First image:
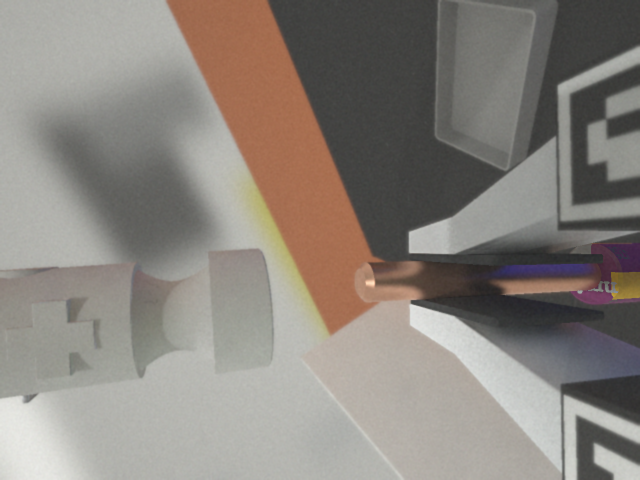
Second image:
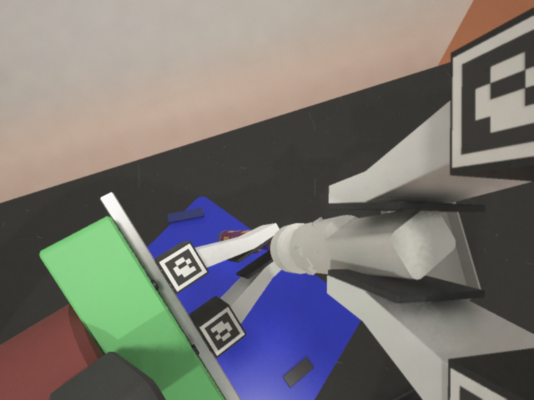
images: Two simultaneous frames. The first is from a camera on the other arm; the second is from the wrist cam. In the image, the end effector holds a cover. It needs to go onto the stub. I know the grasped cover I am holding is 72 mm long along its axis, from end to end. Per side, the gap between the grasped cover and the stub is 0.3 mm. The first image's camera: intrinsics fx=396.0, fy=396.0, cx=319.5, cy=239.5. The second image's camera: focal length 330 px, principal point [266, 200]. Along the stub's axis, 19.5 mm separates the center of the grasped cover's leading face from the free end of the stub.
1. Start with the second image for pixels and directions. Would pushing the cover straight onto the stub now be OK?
Not yet. Tilt the cover's tail end 4.0° toward the bottom of the picture, pivoting on its leading end. Shift the cover 1 mm toward the top of the picture and 6 mm to the far side. Then guide it straight on.
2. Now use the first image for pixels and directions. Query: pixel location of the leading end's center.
[263, 306]
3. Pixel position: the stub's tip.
[359, 282]
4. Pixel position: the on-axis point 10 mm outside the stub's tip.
[310, 284]
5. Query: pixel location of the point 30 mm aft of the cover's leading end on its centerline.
[54, 328]
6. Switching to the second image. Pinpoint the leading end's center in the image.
[292, 248]
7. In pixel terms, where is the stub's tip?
[288, 246]
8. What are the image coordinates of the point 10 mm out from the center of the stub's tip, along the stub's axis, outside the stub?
[296, 247]
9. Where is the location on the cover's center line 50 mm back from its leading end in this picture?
[363, 244]
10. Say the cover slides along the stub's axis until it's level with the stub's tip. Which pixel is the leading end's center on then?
[276, 246]
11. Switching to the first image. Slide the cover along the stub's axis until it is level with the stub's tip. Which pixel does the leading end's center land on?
[371, 300]
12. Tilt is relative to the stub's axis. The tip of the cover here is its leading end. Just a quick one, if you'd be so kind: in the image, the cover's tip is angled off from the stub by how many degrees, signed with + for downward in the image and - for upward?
-3.0°
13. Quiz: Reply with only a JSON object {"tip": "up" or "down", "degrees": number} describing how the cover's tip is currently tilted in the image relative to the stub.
{"tip": "up", "degrees": 3.0}
